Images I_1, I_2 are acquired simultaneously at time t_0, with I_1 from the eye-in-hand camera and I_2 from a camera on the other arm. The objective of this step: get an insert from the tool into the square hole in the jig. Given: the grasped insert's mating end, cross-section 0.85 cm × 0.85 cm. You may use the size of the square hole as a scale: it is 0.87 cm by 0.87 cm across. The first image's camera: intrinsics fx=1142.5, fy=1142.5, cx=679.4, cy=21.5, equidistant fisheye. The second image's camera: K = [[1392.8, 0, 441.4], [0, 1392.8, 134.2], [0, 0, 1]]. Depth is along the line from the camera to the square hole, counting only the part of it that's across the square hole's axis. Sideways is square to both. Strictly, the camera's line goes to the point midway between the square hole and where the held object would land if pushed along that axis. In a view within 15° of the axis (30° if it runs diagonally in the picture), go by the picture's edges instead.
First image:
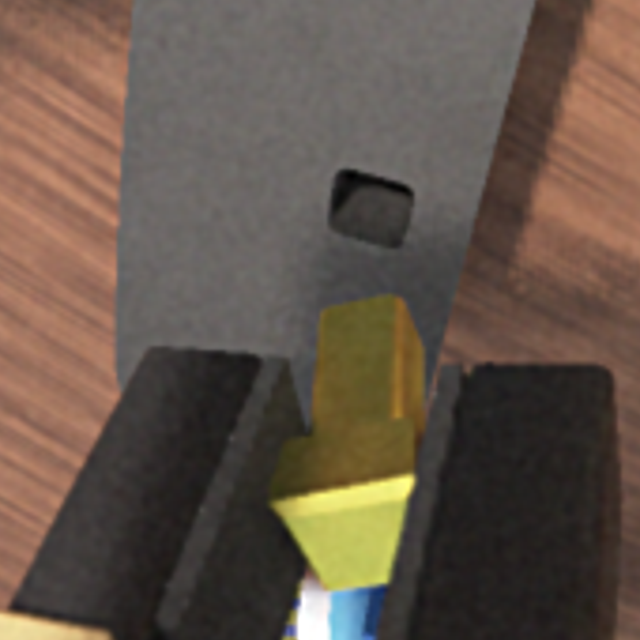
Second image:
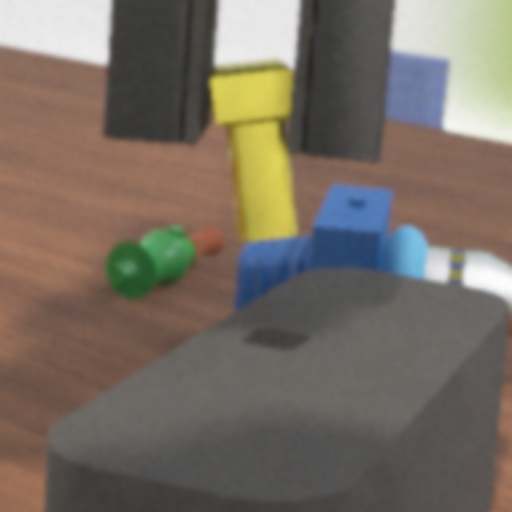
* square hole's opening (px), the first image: [370, 209]
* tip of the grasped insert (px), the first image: [371, 332]
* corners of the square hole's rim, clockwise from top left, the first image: [336, 164], [417, 187], [402, 252], [324, 230]
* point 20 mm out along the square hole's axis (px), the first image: [324, 332]
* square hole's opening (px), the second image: [276, 339]
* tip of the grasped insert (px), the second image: [267, 234]
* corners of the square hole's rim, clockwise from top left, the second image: [237, 342], [260, 326], [313, 336], [292, 352]
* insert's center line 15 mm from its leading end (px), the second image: [256, 137]
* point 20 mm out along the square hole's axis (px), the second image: [285, 209]
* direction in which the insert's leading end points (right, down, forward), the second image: [0.09, 0.99, 0.15]
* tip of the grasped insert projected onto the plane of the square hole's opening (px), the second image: [260, 329]
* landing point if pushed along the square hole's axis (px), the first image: [400, 242]

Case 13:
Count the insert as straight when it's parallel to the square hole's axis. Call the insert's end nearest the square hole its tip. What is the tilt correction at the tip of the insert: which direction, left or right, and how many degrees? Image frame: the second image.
Left, 9.9°

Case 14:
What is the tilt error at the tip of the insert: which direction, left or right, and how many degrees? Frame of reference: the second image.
Right, 9.9°

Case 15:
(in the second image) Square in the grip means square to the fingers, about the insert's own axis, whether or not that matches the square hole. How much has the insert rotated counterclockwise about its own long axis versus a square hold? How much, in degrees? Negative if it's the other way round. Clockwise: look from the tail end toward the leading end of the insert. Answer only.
8.9

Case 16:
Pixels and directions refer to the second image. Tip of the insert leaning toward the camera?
Yes

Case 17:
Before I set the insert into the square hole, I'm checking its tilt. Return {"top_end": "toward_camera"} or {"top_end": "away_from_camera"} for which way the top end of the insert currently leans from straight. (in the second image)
{"top_end": "away_from_camera"}

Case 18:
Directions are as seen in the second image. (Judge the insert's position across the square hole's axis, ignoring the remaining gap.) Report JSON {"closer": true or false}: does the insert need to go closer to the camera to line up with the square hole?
{"closer": true}

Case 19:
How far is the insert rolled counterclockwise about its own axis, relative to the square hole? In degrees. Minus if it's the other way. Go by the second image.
27.4
